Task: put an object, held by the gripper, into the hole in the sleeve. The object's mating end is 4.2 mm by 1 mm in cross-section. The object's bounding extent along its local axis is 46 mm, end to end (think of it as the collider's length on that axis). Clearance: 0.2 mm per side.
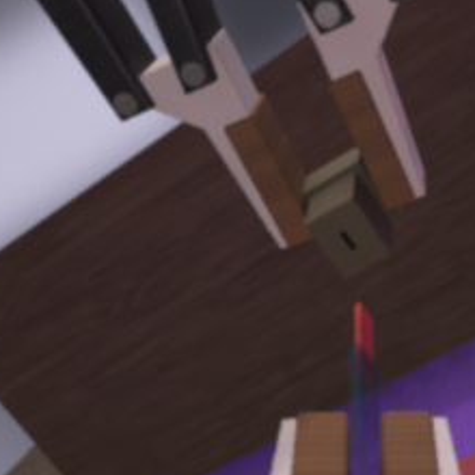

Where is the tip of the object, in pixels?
[363, 311]
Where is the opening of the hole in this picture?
[348, 240]
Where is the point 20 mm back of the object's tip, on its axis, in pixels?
[364, 386]
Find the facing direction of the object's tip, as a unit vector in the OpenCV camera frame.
[-0.03, -0.56, 0.83]
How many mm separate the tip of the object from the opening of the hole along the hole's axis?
26 mm
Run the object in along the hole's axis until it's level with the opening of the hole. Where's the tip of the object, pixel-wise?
[370, 242]
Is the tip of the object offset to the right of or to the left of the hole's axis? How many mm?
4 mm right
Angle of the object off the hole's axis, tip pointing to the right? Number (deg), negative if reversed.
-3
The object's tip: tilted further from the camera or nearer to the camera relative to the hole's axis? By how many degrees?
2° nearer
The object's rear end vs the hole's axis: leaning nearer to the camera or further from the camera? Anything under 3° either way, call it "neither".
neither
